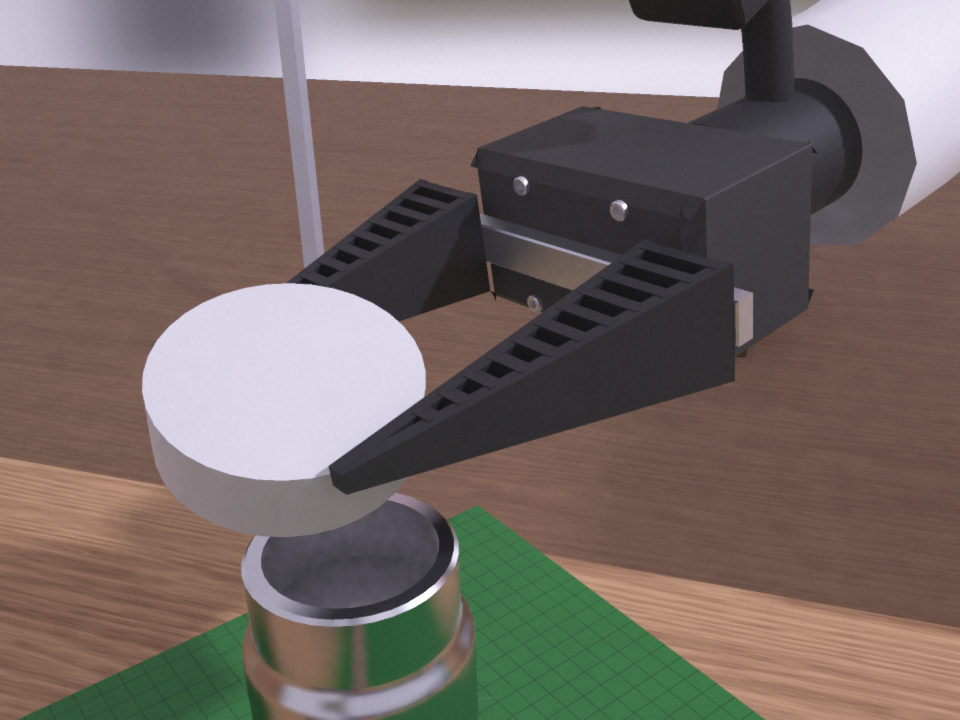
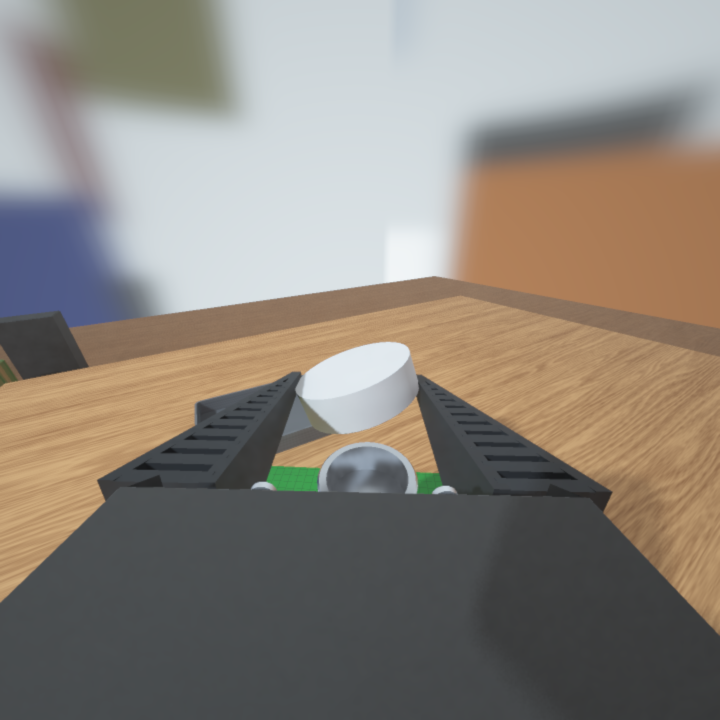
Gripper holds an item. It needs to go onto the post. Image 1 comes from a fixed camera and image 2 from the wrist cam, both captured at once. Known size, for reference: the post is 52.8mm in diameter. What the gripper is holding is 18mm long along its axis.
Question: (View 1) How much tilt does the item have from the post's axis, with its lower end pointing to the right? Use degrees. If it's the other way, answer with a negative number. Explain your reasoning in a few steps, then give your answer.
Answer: Lower end at (289, 430)
10 mm back along its center line: (288, 398)
If it were straight, that would be at (283, 390)
The difference has a component of 3.4 px to the right
At about 4.8 px/mm, that's 3.4 / 4.8 = 0.7 mm
Its upper end leans asin(0.7 / 10) = 4° that way, so its lower end points to the left
So: -4

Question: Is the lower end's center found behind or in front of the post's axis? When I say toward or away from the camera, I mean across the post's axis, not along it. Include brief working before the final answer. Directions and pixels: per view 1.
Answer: View 1: lower end at (289, 430), post at (350, 548)
View 2: lower end at (362, 398), post at (367, 475)
Let g be the gap along the axis, d the offset away from view 1's camera, and s the offset to the right in view 1
s ≈ -10.7 mm
In view 1 it looks 26.9 mm out along the axis: 0.8 g + 0.6 d + 0.02 s = 26.9
In view 2 it looks -1.8 mm across the axis (right is positive): 0.88 d - 0.48 s = -1.8
Solving: g = 39.8 mm, d = -7.9 mm
So: in front

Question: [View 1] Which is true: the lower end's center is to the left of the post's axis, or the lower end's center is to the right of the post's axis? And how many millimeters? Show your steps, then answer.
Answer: Lower end at (289, 430), post at (350, 548)
Gap along the axis ≈ 39.9 mm
Pushed straight on, it lands at (308, 575)
Its miss has a component of 45.3 px to the left
Scale that way ≈ 4.23 px/mm
Offset = 45.3 / 4.23 = 10.7 mm
So: left, 10.7 mm

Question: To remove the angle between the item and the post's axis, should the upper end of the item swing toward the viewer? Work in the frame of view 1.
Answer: no
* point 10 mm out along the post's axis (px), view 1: (347, 515)
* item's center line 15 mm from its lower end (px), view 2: (353, 372)
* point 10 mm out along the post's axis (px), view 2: (366, 461)
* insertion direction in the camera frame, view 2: [0.02, 0.89, 0.46]
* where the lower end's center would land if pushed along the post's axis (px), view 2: (363, 456)

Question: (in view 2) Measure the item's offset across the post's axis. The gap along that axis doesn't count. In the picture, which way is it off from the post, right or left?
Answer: left

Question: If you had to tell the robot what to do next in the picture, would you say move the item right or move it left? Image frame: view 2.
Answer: I'd say move it right.
